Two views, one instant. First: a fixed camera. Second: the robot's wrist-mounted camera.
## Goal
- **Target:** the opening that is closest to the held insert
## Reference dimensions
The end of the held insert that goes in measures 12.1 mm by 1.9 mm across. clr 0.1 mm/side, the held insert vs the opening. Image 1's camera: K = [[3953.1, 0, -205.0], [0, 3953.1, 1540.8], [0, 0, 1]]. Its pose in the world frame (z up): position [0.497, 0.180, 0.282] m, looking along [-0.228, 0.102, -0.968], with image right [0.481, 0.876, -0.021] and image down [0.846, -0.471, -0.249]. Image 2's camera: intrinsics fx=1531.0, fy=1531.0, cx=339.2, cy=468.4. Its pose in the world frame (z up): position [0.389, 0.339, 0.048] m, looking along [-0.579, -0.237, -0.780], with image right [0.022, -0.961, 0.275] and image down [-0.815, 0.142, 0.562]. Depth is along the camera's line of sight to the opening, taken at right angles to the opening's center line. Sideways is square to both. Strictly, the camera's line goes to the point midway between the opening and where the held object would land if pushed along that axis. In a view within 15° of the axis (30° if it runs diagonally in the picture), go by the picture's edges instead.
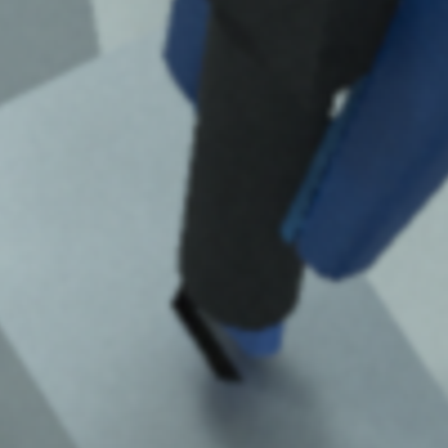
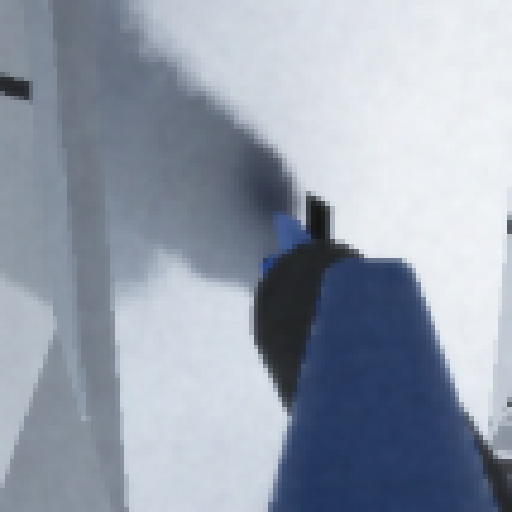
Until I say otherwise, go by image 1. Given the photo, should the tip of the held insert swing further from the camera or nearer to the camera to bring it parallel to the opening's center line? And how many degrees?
0 deg
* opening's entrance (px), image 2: [319, 260]

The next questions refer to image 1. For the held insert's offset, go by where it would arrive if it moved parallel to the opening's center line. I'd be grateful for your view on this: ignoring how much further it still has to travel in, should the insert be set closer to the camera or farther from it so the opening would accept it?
closer

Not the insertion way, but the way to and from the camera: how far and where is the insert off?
1.2 mm too far from the camera
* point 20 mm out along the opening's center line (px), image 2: [392, 386]
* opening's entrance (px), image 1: [203, 337]

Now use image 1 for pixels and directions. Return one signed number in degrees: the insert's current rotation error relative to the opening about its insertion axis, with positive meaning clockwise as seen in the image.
-8

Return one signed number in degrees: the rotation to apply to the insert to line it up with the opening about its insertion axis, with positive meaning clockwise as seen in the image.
8

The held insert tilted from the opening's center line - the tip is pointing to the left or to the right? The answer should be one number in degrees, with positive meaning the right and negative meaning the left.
0
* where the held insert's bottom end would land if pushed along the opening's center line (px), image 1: [230, 330]

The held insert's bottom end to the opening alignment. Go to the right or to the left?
left

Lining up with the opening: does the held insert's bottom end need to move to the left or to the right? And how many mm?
left, 2.5 mm
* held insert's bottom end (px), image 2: [291, 264]
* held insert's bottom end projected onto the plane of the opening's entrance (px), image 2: [287, 257]
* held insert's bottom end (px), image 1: [231, 323]
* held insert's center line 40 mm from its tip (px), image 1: [270, 71]
